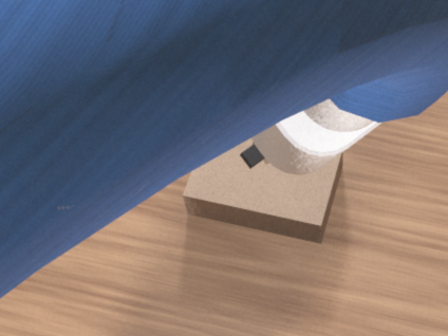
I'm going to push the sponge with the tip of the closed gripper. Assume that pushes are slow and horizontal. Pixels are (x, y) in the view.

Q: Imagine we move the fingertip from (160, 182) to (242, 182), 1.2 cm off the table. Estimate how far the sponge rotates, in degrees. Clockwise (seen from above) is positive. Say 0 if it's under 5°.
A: 0
